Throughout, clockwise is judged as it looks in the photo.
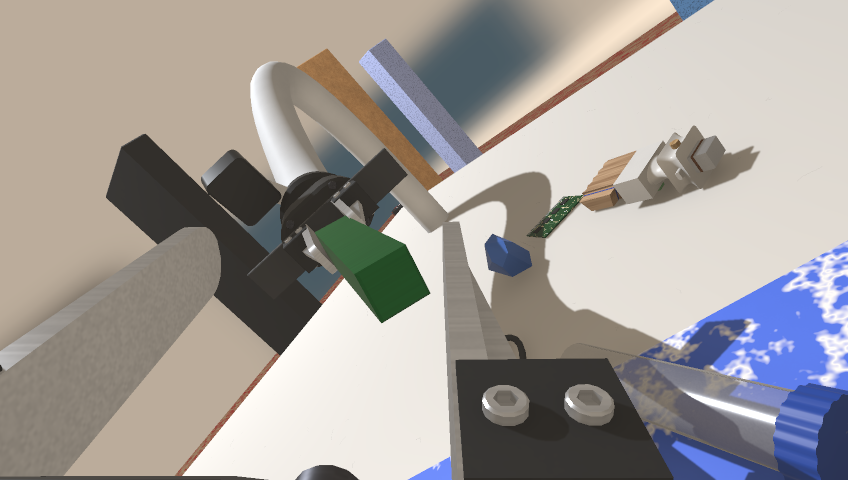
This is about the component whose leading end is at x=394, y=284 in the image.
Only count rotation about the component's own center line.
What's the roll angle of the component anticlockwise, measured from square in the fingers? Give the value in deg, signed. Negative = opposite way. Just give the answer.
-15
